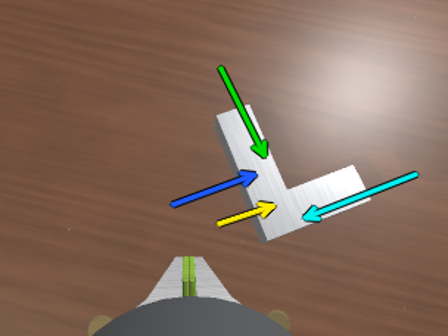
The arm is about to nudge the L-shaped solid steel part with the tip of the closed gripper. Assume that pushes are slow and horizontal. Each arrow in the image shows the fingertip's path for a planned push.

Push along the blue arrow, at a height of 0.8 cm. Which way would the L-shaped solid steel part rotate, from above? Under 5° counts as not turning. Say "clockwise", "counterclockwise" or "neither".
clockwise
